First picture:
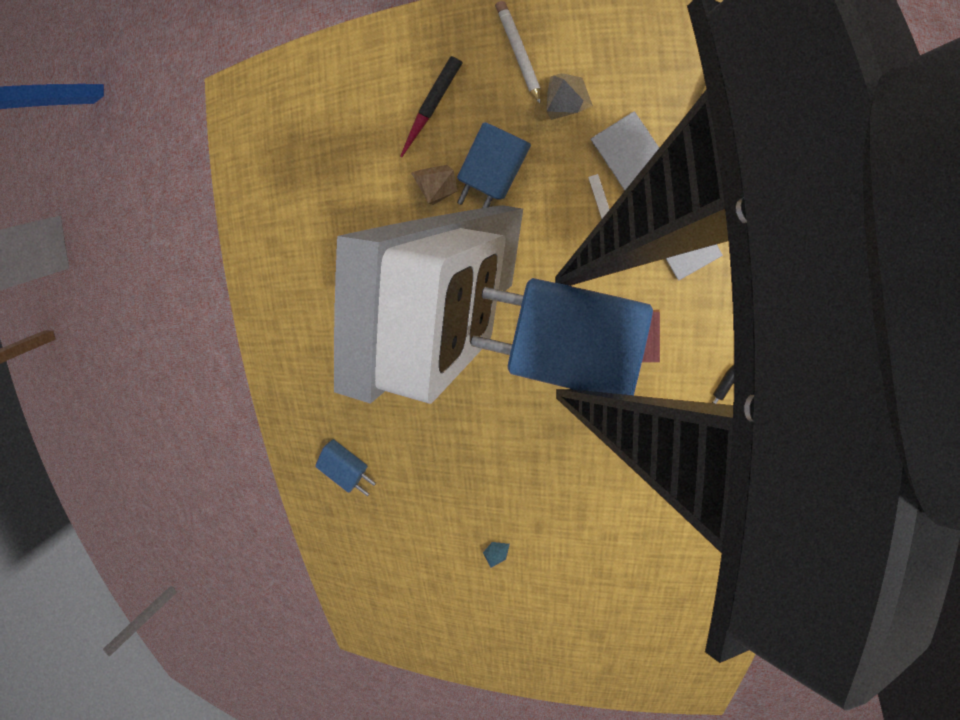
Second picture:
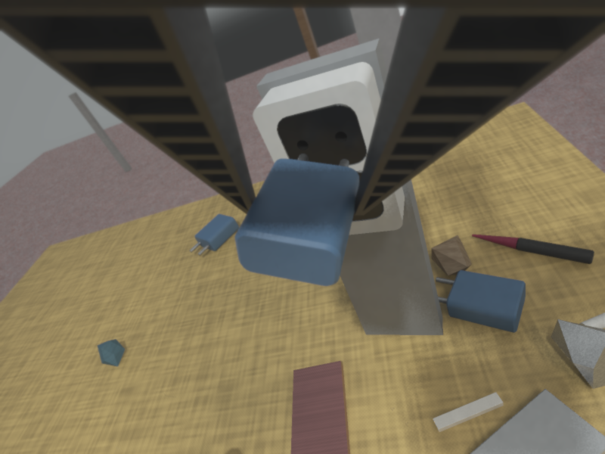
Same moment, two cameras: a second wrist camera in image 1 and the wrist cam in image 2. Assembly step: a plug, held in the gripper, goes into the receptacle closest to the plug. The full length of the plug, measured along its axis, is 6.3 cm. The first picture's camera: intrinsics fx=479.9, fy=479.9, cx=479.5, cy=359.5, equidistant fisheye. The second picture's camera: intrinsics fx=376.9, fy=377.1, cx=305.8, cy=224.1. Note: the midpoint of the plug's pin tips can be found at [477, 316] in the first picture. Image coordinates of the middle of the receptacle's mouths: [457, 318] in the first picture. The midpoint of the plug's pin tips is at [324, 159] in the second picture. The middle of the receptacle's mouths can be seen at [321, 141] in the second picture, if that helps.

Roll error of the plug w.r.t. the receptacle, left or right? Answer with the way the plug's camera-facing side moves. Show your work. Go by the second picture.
Across its leading end, its midline runs from [299, 156] to [349, 163]
Matched to the receptacle, that would run from [301, 164] to [348, 155]
So it's rolled about 21° right
=> Right

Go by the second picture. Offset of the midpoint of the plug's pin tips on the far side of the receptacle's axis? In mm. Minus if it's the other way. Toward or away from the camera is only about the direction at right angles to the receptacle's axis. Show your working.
The second picture: leading end at [324, 159], receptacle at [321, 141]
The first picture: leading end at [477, 316], receptacle at [457, 318]
Let g be the gap along the axis, d the offset away from the second picture's camera, and s the offset to the right in the second picture
s ≈ 4.3 mm
In the second picture it looks 7.1 mm out along the axis: 0.53 g + 0.85 d - 0.02 s = 7.1
In the first picture it looks 7.4 mm out along the axis: 0.95 g + 0.28 d + 0.09 s = 7.4
Solving: g = 6.0 mm, d = 4.7 mm
=> +4.7
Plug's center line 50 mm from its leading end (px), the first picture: [606, 346]
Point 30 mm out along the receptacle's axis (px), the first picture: [534, 336]
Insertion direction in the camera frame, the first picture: [-0.94, -0.23, 0.23]
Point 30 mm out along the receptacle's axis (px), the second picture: [305, 178]
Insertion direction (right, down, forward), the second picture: [0.24, -0.66, 0.71]
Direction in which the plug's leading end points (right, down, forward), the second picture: [0.24, -0.66, 0.71]
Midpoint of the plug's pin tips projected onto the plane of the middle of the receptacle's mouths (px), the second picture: [326, 152]
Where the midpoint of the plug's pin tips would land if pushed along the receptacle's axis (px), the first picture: [463, 313]

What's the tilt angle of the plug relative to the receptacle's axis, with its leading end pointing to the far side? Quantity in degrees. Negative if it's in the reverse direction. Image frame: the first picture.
0
